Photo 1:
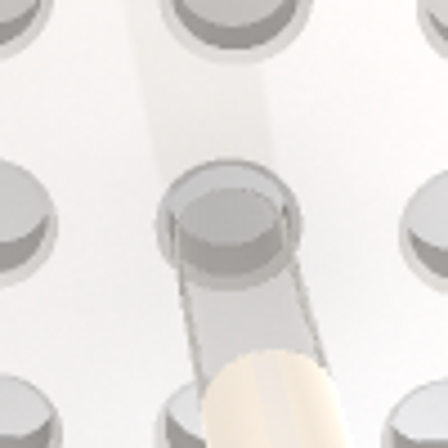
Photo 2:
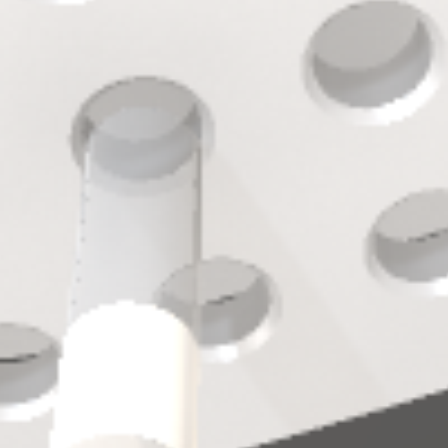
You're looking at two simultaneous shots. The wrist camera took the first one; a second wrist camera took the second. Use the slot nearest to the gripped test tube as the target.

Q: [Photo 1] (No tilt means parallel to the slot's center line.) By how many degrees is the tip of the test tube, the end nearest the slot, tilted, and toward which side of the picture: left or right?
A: 4.8° to the left

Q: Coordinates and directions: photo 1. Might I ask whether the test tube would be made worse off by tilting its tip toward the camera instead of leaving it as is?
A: Yes

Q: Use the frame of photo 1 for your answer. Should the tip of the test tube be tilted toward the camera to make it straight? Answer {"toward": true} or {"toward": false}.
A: {"toward": false}
